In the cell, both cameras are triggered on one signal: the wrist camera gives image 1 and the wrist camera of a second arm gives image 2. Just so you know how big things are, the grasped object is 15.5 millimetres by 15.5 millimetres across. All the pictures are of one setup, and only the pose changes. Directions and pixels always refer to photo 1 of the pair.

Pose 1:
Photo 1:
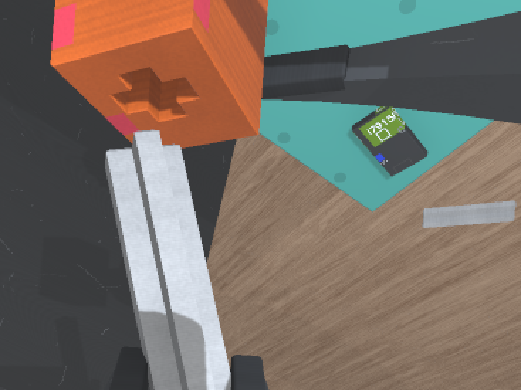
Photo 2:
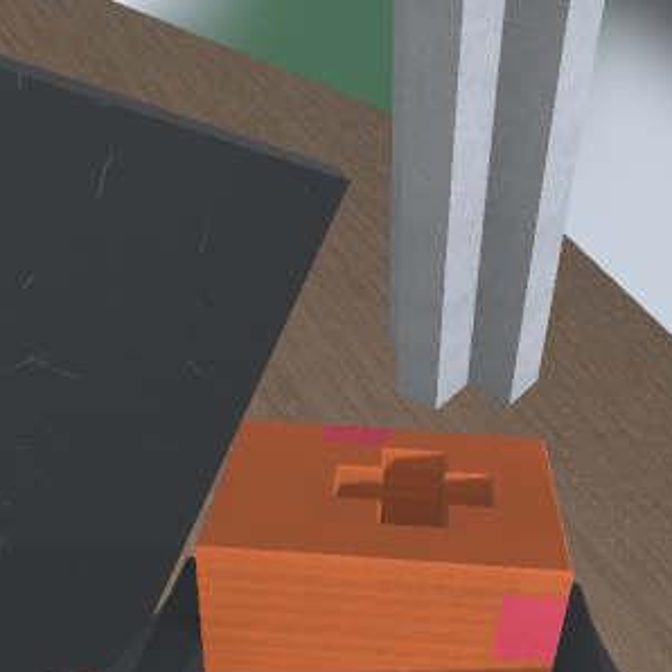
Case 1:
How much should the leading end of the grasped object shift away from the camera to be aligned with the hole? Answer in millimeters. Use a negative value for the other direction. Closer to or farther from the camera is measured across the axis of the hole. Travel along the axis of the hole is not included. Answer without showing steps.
3.4
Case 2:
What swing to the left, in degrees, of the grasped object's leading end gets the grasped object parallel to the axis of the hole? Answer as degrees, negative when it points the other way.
-15
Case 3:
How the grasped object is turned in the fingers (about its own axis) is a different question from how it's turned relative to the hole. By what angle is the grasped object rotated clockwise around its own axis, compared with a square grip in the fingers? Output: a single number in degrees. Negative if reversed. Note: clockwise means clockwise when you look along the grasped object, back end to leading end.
11
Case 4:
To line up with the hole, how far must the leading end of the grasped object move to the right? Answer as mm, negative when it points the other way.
1.9
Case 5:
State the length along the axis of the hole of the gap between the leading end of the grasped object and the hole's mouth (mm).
13.9 mm

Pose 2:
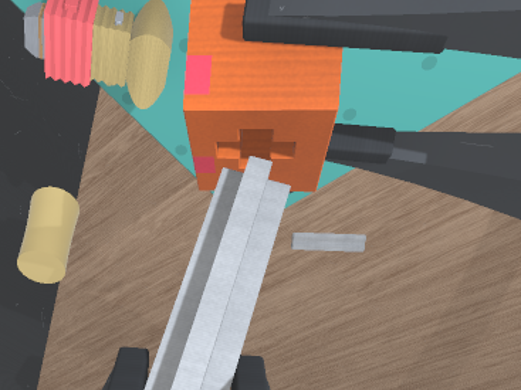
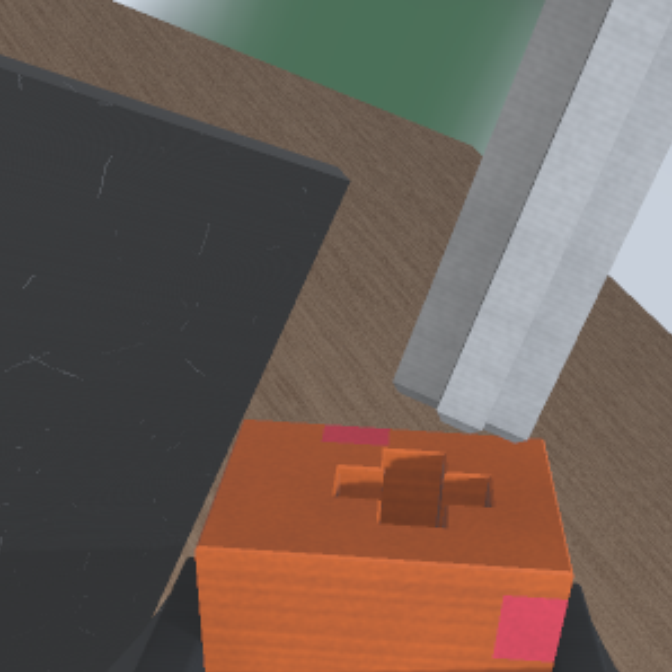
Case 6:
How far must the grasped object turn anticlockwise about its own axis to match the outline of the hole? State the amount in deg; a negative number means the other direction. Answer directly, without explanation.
6
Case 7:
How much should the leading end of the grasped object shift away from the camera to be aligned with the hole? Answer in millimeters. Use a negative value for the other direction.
4.0
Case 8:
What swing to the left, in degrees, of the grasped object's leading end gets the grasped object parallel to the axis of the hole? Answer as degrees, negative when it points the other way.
11
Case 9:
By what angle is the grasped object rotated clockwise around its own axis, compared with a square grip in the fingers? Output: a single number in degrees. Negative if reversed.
2
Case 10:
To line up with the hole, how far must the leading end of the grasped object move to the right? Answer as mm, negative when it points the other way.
-0.7
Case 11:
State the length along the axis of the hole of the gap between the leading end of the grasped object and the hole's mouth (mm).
9.1 mm
